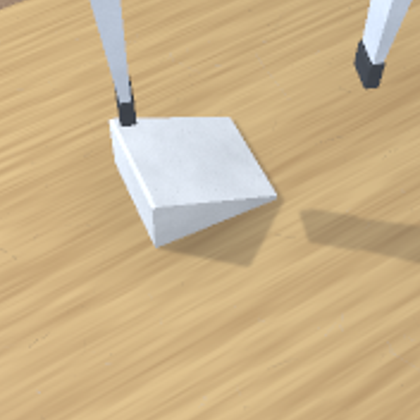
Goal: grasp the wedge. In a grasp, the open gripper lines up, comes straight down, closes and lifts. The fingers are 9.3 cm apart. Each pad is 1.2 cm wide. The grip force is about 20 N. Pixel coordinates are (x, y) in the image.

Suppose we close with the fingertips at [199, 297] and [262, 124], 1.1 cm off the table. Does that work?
No
